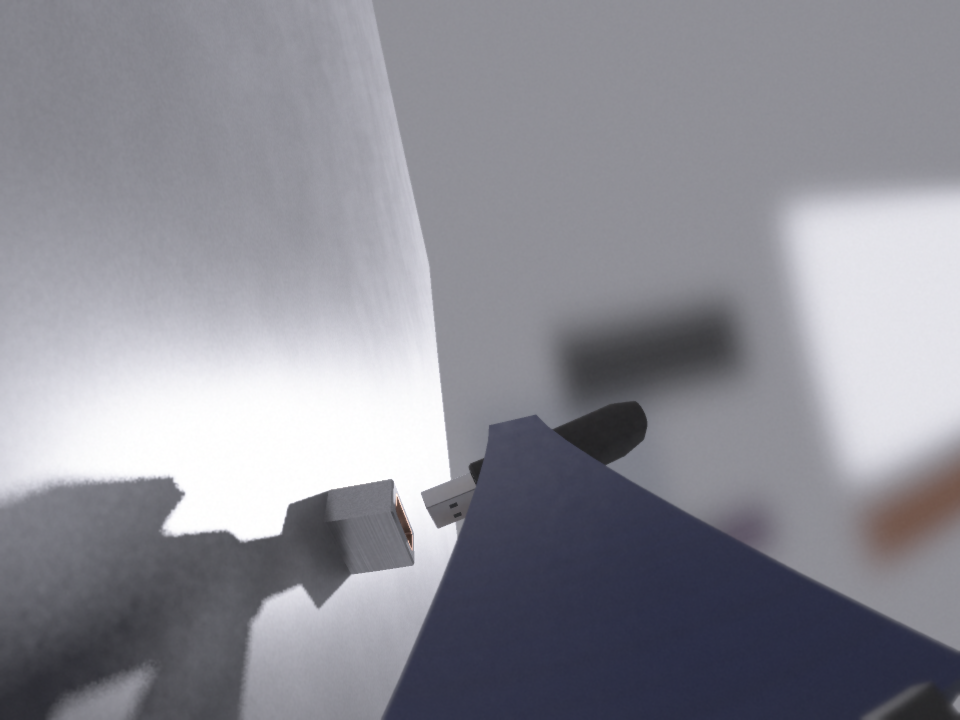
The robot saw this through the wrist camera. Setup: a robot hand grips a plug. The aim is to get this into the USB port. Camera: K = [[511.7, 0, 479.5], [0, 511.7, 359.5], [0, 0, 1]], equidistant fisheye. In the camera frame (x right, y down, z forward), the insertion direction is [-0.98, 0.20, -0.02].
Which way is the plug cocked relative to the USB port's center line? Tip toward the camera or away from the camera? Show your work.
If it were straight, the plug would be seen about 82° from end-on
It's seen about 87° from end-on
Its rear end leans 87 - 82 = 5° away from the camera, so its tip points toward the camera
So: toward
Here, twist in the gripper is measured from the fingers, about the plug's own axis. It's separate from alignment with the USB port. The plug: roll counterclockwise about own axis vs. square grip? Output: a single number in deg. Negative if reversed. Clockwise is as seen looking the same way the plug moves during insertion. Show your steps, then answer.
Across its tip, its midline runs from (425, 503) to (432, 519)
Square in the fingers, that would run from (427, 506) to (430, 516)
So it's rolled about 30° counterclockwise
So: 30
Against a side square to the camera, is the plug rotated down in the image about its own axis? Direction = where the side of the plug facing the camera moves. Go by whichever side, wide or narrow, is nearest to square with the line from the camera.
no
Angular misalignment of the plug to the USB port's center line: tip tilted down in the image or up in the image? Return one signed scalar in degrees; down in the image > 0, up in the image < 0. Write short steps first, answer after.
Tip at (428, 511)
50 mm back along its center line: (624, 427)
If it were straight, that would be at (643, 463)
The difference has a component of 40.3 px up in the image
At about 4.22 px/mm, that's 40.3 / 4.22 = 9.5 mm
Its rear end leans asin(9.5 / 50) = 11° that way, so its tip points down in the image
So: 11
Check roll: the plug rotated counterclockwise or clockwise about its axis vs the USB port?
counterclockwise
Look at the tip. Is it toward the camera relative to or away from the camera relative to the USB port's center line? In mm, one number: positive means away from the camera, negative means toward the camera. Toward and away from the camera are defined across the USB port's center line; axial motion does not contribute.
4.7
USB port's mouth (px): (404, 522)
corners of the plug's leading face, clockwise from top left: (419, 491), (431, 513), (437, 529), (426, 508)
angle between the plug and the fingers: 101°
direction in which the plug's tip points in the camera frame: [-0.92, 0.36, -0.15]
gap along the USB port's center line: 5.1 mm
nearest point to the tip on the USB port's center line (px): (427, 518)
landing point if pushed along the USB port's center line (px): (406, 515)
